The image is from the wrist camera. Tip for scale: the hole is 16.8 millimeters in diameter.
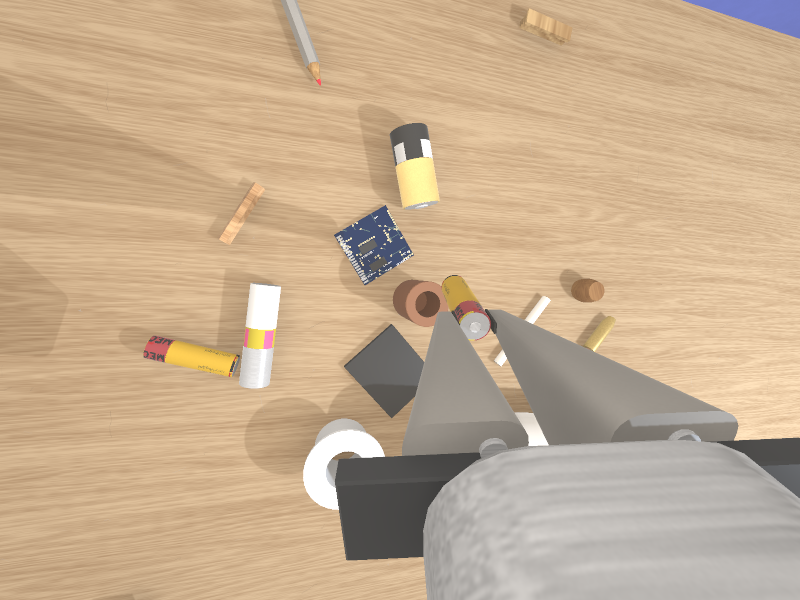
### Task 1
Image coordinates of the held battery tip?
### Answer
[453, 286]
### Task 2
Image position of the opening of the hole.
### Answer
[427, 304]
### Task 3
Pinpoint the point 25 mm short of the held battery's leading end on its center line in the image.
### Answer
[462, 303]
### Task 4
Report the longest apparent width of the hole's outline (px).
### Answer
26
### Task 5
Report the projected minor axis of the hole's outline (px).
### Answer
25
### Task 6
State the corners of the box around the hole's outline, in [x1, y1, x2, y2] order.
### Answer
[415, 291, 440, 317]
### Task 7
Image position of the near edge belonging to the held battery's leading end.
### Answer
[441, 283]
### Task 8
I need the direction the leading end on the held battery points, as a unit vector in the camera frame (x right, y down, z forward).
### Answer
[-0.02, -0.36, 0.93]
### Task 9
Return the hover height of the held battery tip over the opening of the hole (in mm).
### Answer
23.9
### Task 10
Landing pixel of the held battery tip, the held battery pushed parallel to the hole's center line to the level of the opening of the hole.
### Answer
[438, 284]
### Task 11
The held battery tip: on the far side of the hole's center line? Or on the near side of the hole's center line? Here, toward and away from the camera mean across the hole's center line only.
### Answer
Far side
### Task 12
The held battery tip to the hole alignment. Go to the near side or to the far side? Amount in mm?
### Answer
4.3 mm to the near side
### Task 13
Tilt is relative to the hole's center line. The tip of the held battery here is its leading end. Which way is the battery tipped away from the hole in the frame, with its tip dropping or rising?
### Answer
rising
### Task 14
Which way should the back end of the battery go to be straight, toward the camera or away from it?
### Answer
Away from the camera, by 8.7°.
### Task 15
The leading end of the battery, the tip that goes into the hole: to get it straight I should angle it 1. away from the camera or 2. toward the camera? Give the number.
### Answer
2
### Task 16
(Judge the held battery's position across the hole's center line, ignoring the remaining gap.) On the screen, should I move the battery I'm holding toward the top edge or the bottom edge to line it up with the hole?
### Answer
bottom
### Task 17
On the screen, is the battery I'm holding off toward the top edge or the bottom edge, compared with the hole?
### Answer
top
